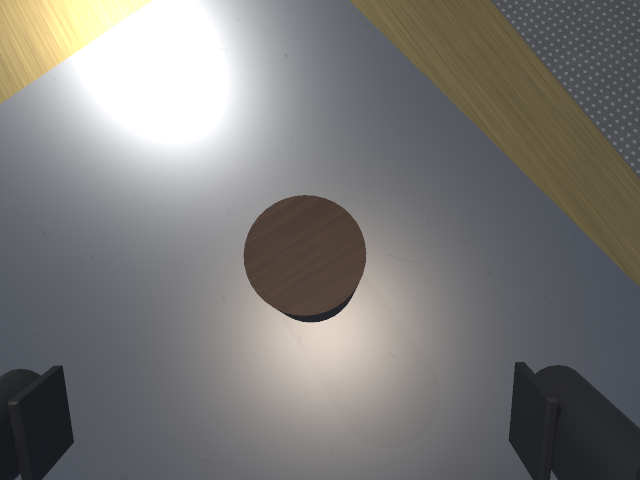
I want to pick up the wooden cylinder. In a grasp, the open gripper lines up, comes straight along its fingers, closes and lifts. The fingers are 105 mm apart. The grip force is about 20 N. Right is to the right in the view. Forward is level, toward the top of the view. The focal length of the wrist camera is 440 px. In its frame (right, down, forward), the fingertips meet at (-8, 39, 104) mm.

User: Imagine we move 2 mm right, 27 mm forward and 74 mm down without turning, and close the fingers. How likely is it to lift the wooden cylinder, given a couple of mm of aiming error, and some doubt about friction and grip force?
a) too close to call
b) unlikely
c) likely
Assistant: a
